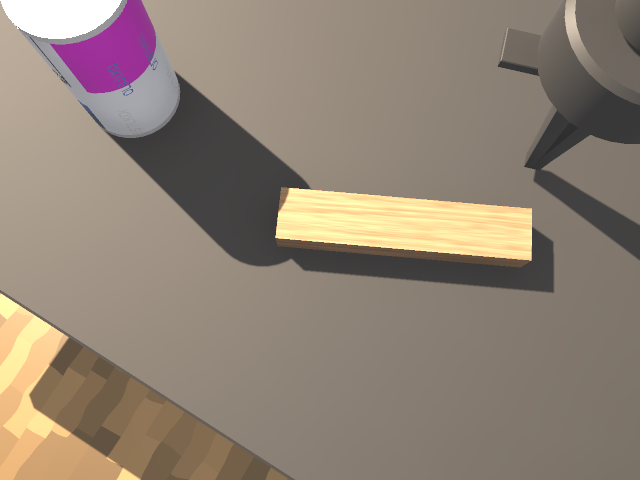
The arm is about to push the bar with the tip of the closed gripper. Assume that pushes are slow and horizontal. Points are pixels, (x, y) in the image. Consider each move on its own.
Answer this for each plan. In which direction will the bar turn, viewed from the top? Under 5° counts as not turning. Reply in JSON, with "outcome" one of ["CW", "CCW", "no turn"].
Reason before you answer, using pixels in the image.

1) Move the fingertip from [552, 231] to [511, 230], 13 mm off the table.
Center of mass: [402, 227]
The line of the push goes through the center of mass.
That leaves almost no lever to turn it.
Answer: {"outcome": "no turn"}

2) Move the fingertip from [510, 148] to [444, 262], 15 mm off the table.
Center of mass: [402, 227]
Looking along the push, its line passes 35 mm left of the center of mass.
Pushing on the left turns it clockwise.
Answer: {"outcome": "CW"}

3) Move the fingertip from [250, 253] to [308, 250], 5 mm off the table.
Center of mass: [402, 227]
Looking along the push, its line passes 11 mm right of the center of mass.
The fingertip meets that side 82° from head-on, so it slides along it, and the force ends up near the center of mass.
Answer: {"outcome": "no turn"}
